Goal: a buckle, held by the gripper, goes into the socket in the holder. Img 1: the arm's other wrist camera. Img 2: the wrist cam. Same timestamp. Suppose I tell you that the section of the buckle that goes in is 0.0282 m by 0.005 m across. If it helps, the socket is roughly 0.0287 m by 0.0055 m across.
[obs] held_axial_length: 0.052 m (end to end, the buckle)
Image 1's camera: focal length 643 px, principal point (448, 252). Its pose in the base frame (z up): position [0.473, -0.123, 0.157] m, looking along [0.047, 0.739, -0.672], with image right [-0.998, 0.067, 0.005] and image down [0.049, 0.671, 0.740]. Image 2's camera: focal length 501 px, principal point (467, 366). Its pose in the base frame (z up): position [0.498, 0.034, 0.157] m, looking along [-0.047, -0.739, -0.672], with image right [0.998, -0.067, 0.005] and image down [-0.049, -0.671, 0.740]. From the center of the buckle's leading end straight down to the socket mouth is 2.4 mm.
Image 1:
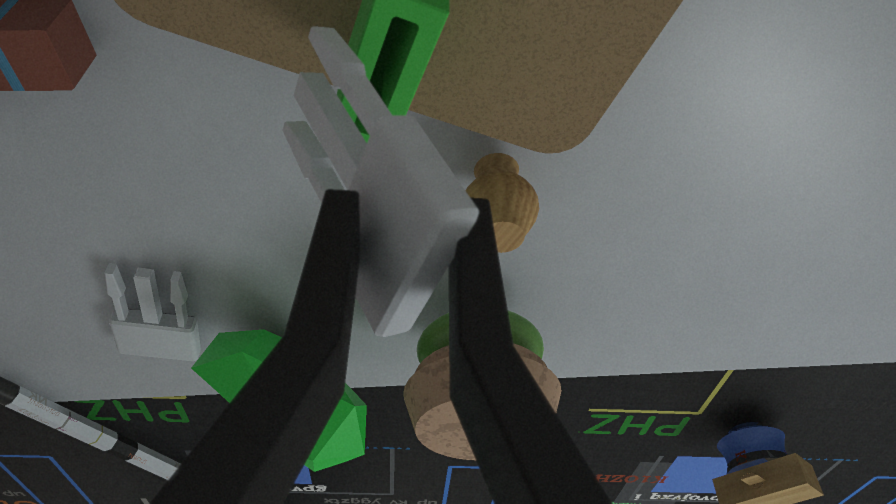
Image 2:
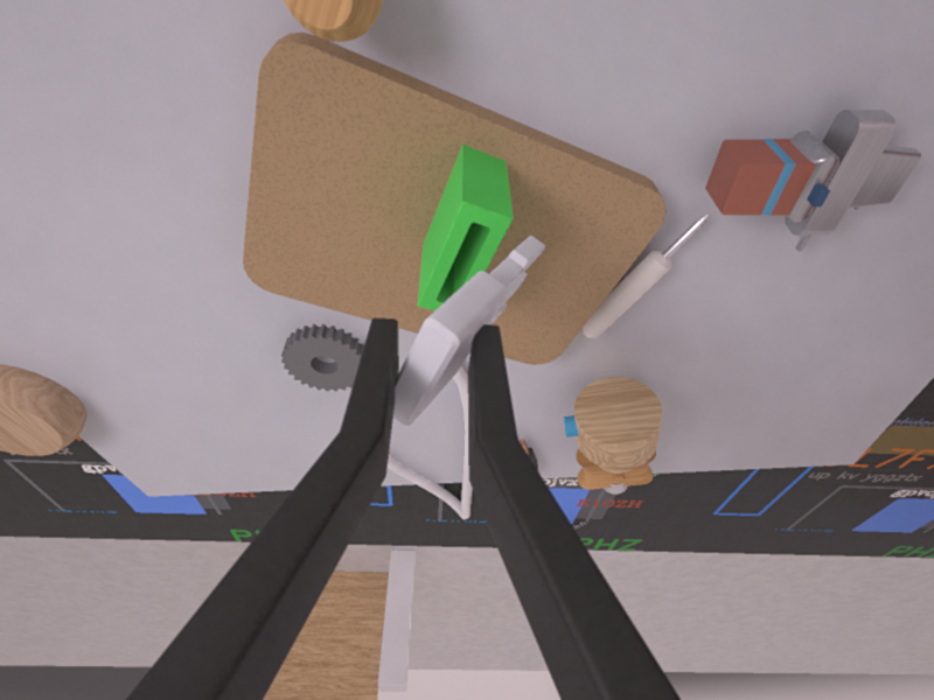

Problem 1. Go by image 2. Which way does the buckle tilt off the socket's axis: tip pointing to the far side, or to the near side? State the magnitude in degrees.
12° to the far side
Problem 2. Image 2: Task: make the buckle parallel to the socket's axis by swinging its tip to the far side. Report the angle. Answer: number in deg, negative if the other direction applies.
-12
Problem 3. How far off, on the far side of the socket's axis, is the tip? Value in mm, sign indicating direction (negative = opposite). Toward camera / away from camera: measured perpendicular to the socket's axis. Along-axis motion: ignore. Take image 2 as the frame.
+2
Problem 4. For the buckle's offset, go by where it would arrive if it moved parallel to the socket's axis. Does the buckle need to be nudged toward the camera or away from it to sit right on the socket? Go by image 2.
Toward it
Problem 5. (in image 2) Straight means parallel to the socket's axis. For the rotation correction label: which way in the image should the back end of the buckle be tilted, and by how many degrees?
Right, 27°
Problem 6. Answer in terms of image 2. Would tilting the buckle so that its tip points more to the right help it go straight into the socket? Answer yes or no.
no
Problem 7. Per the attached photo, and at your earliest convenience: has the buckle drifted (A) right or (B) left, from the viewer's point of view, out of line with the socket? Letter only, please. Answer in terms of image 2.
A
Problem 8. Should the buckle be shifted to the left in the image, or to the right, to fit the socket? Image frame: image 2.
It should be shifted to the left.
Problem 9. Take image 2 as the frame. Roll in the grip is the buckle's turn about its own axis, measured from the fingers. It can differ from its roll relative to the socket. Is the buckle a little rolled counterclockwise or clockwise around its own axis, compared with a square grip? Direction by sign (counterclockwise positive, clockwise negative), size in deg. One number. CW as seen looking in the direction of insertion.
-20
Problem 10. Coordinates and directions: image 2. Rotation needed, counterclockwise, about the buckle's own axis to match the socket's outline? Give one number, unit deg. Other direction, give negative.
+1
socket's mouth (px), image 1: (383, 81)
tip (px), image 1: (307, 82)
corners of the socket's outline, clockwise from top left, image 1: (393, 15), (420, 25), (376, 137), (352, 129)
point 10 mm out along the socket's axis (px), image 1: (380, 110)
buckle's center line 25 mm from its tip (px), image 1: (358, 168)
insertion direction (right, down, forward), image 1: [0.00, -0.74, 0.67]
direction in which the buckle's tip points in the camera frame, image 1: [-0.47, -0.75, 0.47]
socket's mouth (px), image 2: (461, 266)
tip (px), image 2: (516, 275)
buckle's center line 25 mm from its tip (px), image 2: (475, 317)
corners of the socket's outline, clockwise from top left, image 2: (471, 221), (491, 228), (452, 305), (435, 300)
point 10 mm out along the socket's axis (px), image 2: (461, 289)
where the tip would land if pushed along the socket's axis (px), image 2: (515, 270)
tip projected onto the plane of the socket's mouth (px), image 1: (309, 76)
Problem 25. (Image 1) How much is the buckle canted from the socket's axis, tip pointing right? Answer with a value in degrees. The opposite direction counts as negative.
-30
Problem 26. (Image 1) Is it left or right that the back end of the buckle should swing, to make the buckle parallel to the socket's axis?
left
